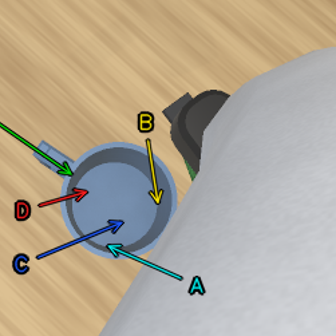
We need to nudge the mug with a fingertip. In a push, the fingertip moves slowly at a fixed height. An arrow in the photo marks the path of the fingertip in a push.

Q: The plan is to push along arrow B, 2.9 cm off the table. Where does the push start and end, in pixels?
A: From [147, 140] to [157, 202]

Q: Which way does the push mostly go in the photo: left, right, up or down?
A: down

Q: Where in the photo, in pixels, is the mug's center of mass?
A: [109, 198]

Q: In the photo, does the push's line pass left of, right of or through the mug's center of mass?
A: Right of it

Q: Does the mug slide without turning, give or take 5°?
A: No.
